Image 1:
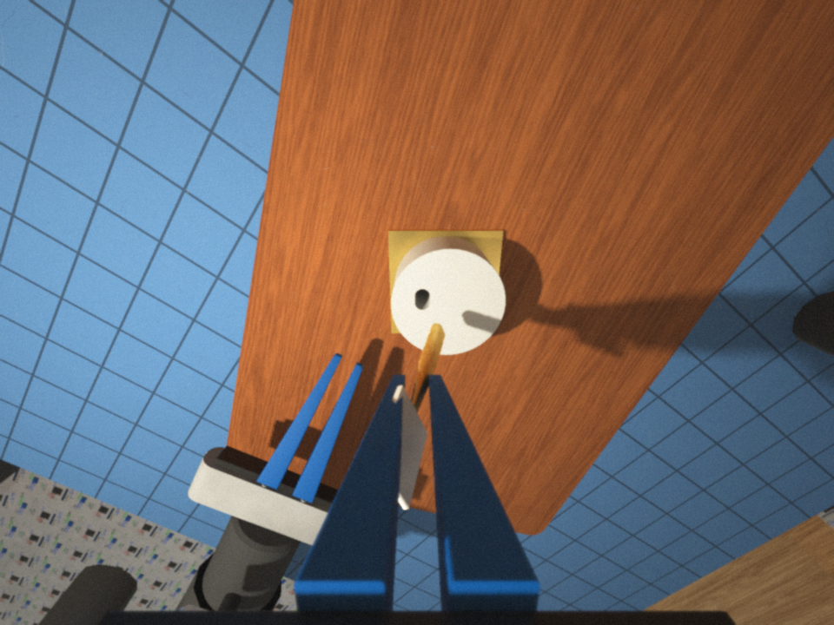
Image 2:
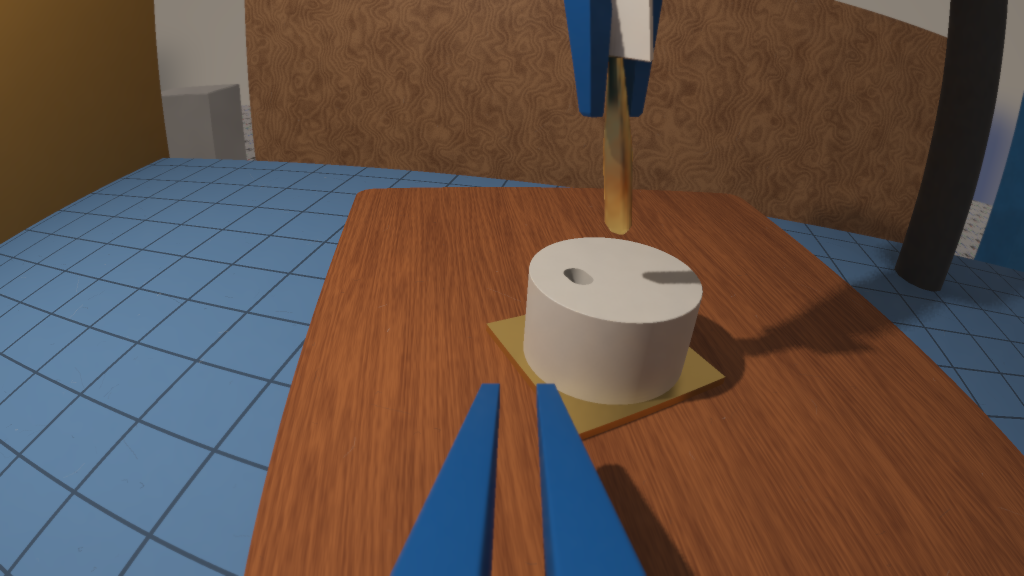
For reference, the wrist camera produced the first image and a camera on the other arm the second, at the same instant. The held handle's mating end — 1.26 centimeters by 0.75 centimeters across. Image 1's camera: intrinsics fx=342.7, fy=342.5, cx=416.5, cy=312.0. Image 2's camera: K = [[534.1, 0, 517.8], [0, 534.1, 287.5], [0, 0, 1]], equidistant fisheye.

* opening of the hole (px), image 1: (422, 299)
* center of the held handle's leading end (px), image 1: (439, 328)
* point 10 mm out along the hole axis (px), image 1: (422, 304)
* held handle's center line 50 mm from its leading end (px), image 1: (424, 373)
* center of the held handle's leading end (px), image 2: (618, 230)
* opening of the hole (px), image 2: (578, 276)
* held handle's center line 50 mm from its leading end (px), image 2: (617, 124)
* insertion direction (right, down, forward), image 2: [-0.06, 0.87, 0.50]
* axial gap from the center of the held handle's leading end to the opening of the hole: 26 mm
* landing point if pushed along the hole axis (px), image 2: (610, 282)
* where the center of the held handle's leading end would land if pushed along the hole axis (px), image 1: (437, 312)
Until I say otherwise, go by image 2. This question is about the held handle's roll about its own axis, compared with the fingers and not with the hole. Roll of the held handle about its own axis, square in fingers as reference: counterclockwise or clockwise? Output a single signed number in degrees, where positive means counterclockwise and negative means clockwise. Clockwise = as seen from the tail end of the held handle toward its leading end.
24
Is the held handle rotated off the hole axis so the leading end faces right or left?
right
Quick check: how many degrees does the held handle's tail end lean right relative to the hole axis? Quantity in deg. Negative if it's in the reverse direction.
-7
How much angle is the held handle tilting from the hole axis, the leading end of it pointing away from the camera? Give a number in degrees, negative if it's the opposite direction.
11
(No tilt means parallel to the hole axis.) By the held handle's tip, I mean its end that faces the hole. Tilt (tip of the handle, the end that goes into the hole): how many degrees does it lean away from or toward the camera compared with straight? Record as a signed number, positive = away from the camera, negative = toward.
11°
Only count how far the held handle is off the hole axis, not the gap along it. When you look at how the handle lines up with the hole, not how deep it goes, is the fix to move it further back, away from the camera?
Yes
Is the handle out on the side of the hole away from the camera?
No
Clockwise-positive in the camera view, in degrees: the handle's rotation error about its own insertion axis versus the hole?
-23°
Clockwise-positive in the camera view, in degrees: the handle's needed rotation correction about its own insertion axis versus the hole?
23°
